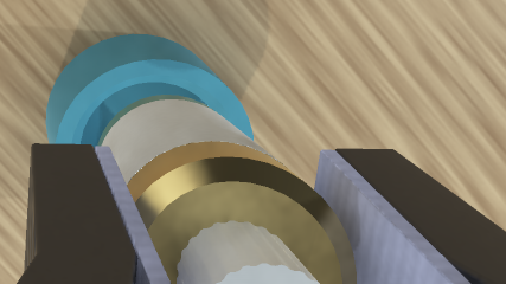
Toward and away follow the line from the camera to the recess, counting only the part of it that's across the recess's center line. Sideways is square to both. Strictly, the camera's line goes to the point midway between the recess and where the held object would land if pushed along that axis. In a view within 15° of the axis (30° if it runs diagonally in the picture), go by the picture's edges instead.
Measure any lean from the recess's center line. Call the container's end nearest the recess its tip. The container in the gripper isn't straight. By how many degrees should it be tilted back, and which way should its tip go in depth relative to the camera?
13°, tip toward the camera

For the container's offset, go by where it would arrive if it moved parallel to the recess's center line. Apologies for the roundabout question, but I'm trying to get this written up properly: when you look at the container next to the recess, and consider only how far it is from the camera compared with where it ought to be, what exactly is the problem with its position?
It's too close to the camera

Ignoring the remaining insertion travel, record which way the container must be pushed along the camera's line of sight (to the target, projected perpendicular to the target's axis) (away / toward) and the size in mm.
Away, 5.4 mm
